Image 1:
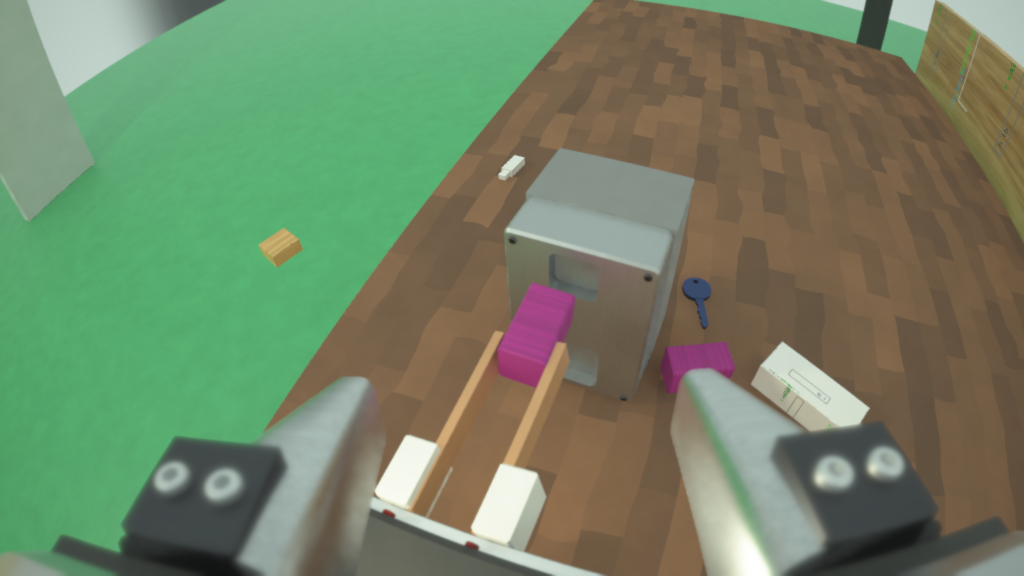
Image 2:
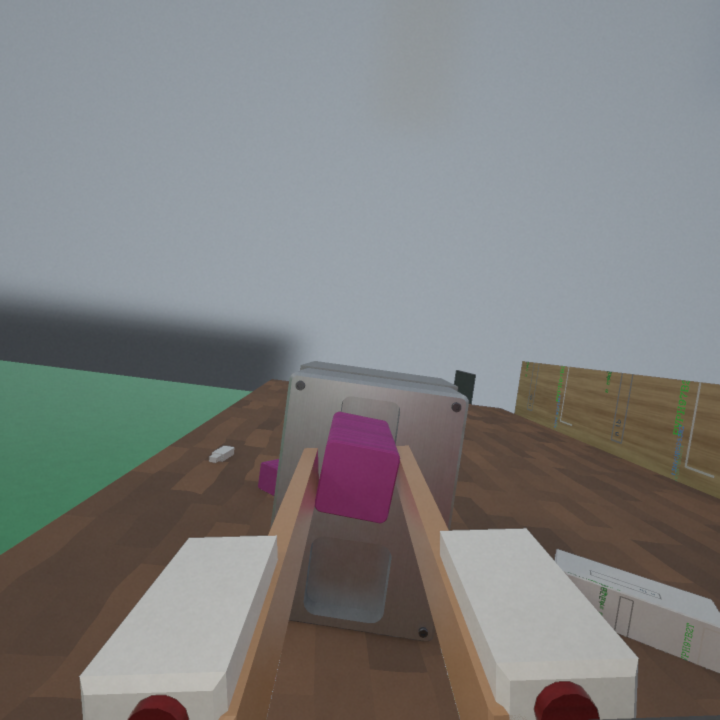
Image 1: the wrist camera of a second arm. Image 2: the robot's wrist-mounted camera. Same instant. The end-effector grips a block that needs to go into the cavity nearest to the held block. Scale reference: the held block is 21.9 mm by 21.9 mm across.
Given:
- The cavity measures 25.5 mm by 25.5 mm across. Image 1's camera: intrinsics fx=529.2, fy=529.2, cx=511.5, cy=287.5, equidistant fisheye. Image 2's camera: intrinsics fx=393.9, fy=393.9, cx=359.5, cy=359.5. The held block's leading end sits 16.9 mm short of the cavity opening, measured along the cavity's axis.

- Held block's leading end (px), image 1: [552, 303]
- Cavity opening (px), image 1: [573, 278]
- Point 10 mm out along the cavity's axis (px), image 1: [565, 291]
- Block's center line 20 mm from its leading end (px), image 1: [537, 335]
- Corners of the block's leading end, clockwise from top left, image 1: [532, 282], [575, 295], [571, 323], [530, 310]
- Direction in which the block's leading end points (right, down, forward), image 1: [0.37, -0.70, 0.61]
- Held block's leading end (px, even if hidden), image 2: [356, 442]
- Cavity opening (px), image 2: [368, 428]
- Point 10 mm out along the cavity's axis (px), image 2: [367, 433]
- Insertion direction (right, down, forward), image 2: [0.03, -0.04, 1.00]
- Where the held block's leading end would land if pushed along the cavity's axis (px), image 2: [358, 433]
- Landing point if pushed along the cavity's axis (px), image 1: [565, 279]

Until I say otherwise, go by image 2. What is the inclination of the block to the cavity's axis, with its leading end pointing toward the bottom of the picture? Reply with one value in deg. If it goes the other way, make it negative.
-2

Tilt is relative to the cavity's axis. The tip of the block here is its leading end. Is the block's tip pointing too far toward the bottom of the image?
No

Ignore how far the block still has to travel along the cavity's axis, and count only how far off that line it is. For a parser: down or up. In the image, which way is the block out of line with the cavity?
down

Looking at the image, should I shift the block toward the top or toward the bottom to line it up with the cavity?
Shift it toward the top of the image.

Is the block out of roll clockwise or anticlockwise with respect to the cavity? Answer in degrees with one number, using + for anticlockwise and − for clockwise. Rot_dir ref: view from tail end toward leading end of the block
-4

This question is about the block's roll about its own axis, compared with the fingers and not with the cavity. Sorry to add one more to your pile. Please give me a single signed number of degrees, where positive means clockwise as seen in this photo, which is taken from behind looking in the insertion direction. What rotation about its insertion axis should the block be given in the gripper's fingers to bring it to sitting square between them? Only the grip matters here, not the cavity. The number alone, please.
-13

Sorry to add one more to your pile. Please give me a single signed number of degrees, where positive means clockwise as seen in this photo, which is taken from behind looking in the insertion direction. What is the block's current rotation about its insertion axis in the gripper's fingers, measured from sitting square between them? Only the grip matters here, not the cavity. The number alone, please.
13

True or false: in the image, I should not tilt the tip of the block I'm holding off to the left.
True

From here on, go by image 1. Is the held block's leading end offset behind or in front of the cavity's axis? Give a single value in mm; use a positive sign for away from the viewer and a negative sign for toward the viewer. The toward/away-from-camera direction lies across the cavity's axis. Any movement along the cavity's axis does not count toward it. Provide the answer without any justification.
+4
